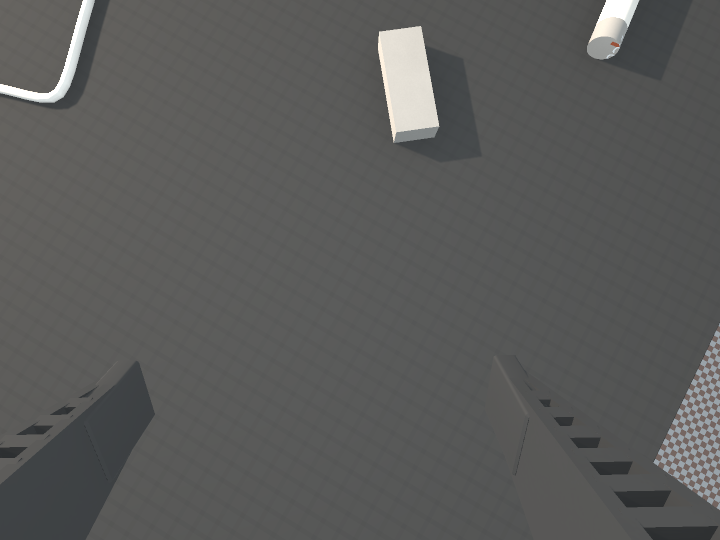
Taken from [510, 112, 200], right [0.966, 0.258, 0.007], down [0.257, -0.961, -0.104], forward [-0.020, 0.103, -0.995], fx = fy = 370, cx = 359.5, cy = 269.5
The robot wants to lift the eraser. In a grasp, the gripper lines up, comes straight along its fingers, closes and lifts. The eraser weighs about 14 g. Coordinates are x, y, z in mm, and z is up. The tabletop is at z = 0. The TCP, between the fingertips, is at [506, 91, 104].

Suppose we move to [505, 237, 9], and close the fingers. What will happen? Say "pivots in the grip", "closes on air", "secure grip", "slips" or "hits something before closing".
secure grip

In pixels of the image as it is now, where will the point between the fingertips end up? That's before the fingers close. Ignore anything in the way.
[406, 85]

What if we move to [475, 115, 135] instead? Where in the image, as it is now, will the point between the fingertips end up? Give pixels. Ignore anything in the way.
[166, 244]

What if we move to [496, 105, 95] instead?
[301, 319]
